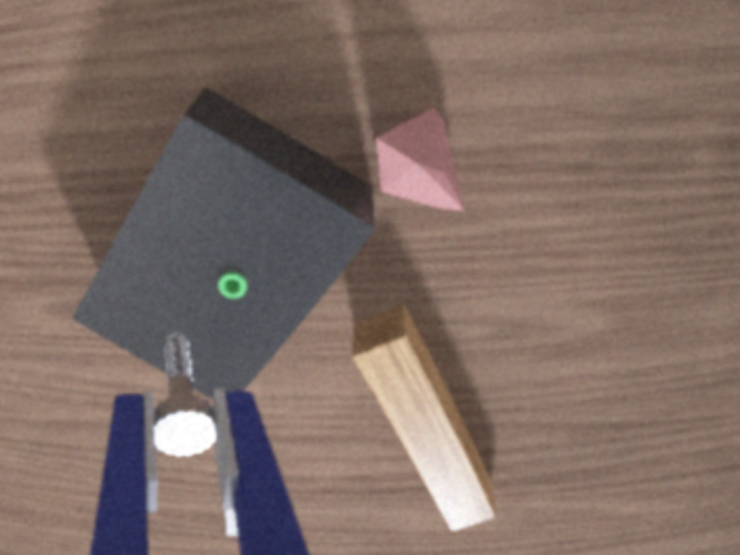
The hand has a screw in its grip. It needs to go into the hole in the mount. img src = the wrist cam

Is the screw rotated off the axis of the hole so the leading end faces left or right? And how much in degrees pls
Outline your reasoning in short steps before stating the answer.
Leading end at (175, 341)
30 mm back along its center line: (184, 426)
If it were straight, that would be at (142, 419)
The difference has a component of 41.0 px right
At about 4.47 px/mm, that's 41.0 / 4.47 = 9.2 mm
Its tail end leans asin(9.2 / 30) = 18° that way, so its leading end points left
=> Left, 18°

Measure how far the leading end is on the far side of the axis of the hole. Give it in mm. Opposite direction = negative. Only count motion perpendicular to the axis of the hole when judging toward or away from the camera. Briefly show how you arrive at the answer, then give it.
Leading end at (175, 341), hole at (232, 286)
Gap along the axis ≈ 57.2 mm
Pushed straight in, it lands at (217, 238)
Its miss has a component of 40.9 px to the near side
Scale that way ≈ 2.53 px/mm
Offset = 40.9 / 2.53 = 16.2 mm
=> -16.2

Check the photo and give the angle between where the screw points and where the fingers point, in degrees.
0°

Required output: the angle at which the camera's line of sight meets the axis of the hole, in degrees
34°

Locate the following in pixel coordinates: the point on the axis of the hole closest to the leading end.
(195, 396)
